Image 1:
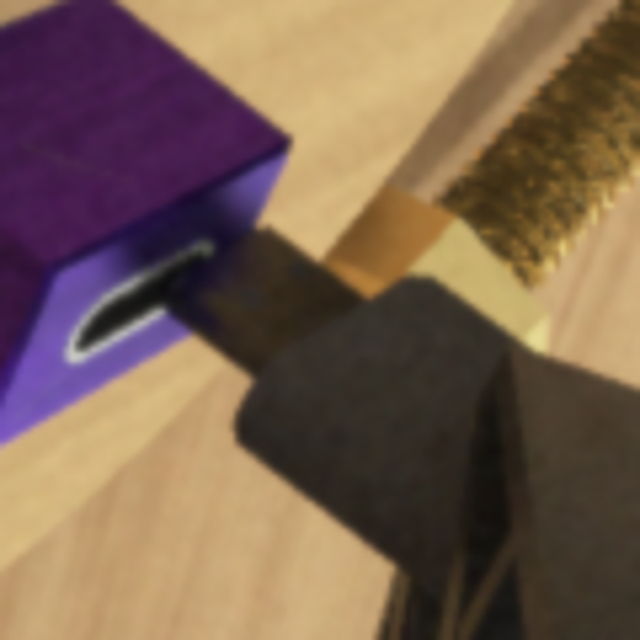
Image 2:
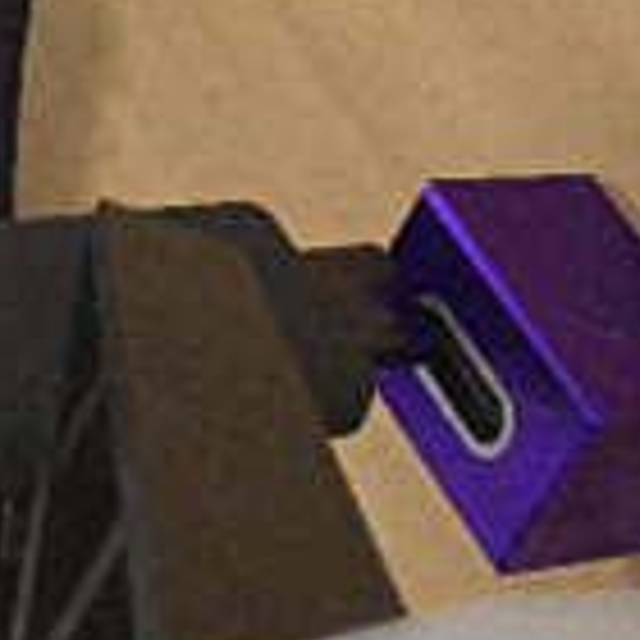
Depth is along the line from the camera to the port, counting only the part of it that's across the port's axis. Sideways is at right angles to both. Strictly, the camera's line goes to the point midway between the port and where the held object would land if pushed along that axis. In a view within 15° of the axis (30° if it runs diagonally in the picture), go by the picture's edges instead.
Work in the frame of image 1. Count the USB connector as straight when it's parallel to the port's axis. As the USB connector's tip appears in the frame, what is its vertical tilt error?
Tip tilted down
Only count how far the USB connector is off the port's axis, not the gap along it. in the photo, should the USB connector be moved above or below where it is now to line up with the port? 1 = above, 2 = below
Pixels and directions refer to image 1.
2
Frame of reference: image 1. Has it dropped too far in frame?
No
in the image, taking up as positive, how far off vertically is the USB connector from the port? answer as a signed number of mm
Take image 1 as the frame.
+3.3 mm
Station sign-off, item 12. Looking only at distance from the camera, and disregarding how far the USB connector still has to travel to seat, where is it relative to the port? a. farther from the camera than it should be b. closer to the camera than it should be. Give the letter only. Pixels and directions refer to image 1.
a
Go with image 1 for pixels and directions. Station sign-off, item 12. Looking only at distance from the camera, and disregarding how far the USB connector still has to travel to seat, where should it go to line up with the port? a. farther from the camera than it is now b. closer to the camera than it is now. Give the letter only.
b
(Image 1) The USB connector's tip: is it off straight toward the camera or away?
Away, by 2°.
